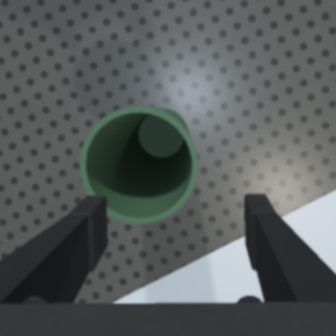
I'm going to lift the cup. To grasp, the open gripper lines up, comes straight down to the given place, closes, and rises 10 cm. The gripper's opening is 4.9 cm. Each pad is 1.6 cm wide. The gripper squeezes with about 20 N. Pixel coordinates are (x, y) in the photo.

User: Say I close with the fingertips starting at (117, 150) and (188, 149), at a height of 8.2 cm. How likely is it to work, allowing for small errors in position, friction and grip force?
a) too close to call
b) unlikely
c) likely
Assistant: b
